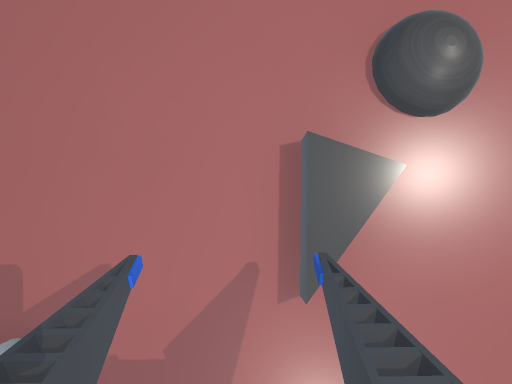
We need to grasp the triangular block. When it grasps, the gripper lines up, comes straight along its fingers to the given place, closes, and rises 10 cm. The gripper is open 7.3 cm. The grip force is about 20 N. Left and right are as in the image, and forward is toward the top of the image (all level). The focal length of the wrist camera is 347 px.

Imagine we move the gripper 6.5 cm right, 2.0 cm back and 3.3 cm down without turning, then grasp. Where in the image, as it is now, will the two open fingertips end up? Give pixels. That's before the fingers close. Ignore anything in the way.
(288, 292) and (427, 290)

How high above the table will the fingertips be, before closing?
1.4 cm

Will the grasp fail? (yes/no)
no
